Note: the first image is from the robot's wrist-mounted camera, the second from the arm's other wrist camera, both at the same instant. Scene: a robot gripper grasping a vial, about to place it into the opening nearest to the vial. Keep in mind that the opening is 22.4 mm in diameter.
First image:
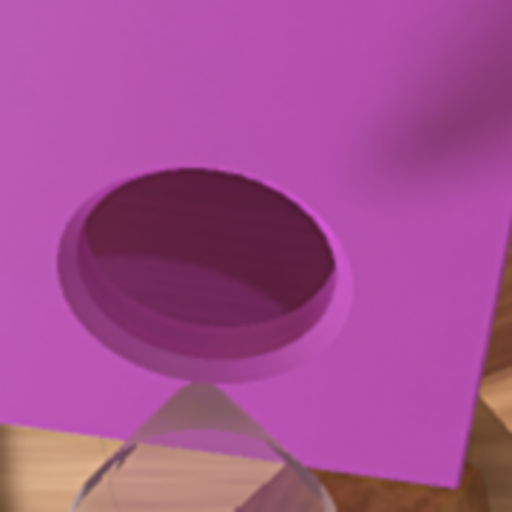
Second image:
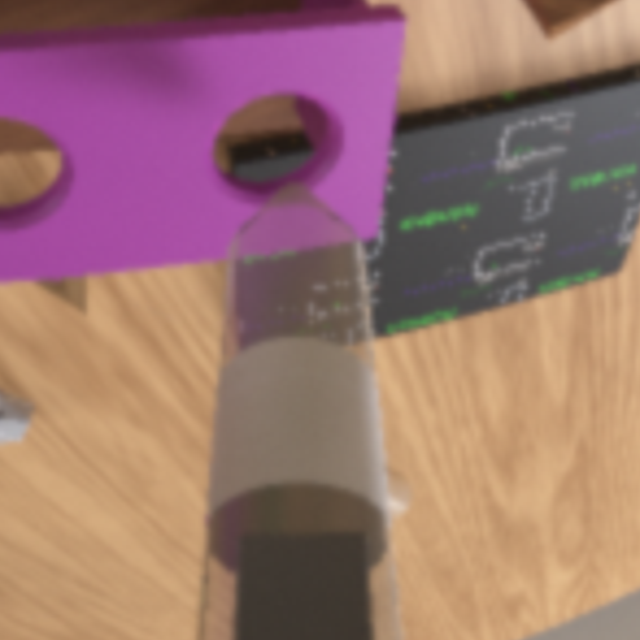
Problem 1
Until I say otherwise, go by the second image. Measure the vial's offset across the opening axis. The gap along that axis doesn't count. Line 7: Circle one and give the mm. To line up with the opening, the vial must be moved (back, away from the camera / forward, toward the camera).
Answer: Back, away from the camera, 1.6 mm
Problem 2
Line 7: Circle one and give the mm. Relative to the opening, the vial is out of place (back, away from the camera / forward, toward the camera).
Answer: Forward, toward the camera, 1.6 mm
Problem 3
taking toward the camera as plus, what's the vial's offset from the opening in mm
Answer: +1.6 mm
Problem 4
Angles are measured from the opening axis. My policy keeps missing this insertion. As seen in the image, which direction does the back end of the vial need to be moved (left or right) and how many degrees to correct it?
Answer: Right, 13 degrees
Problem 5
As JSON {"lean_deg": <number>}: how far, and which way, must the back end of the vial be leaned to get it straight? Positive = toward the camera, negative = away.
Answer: {"lean_deg": -12}
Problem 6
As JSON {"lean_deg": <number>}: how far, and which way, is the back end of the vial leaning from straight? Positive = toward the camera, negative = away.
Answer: {"lean_deg": 12}
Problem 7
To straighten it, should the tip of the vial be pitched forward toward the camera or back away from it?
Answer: The tip should be pitched forward toward the camera.
